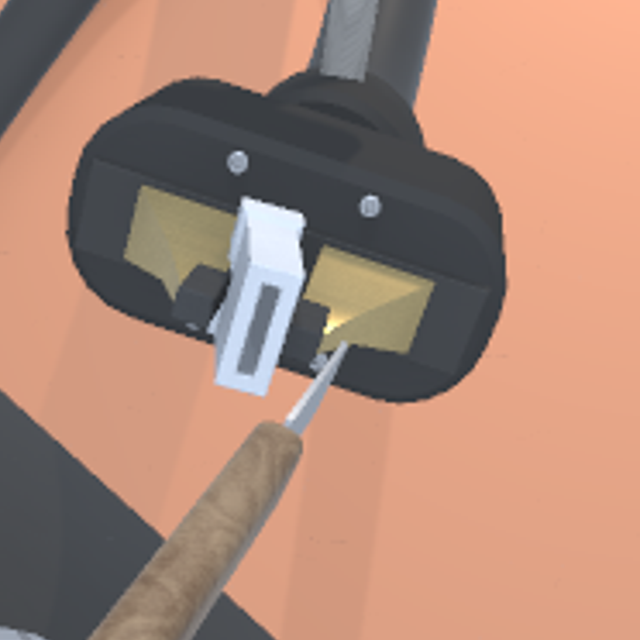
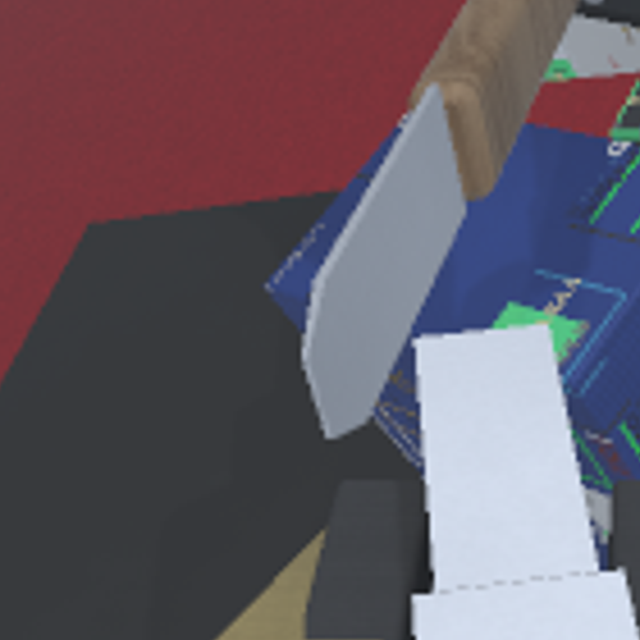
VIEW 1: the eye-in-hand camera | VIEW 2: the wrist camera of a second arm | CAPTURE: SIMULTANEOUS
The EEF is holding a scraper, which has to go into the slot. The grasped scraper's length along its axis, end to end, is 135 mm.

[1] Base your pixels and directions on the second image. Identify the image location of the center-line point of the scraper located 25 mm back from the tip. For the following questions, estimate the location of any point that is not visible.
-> x=386, y=267

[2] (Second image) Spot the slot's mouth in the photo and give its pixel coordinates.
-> x=494, y=453

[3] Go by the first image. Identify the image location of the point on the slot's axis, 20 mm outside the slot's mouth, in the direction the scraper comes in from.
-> x=260, y=367

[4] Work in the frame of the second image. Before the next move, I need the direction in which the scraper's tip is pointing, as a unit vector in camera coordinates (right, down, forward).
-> [-0.13, 0.62, -0.77]

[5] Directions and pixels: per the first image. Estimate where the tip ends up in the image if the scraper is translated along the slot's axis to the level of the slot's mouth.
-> x=331, y=349

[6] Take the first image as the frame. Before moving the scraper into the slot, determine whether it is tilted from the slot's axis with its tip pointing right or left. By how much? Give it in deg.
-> Right, 16°

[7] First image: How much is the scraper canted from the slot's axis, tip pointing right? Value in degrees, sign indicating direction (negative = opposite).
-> 16

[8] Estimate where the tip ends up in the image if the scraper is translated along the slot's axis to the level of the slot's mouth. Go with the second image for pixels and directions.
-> x=316, y=468

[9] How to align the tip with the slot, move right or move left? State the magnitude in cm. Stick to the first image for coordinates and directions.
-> Left, 1.5 cm

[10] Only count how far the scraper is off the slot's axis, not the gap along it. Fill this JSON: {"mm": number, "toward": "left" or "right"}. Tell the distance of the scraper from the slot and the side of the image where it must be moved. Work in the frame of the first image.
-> {"mm": 15, "toward": "left"}

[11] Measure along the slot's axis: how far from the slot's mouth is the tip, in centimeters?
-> 1.1 cm

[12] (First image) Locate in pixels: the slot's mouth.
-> x=258, y=332

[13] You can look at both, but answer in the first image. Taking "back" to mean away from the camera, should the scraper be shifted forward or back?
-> forward

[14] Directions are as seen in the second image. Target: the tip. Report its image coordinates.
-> x=317, y=398

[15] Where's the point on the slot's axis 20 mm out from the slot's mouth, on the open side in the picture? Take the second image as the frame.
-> x=477, y=336

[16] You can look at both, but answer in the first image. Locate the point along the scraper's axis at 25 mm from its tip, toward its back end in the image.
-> x=307, y=408

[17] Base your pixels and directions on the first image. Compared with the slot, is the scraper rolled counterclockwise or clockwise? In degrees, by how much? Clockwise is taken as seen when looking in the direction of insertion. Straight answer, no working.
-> Clockwise, 6°

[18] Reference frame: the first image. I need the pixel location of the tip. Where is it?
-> x=335, y=368

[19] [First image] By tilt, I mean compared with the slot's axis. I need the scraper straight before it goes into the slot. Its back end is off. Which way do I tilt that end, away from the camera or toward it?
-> Away from the camera.

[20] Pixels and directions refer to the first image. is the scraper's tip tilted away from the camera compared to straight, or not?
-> yes
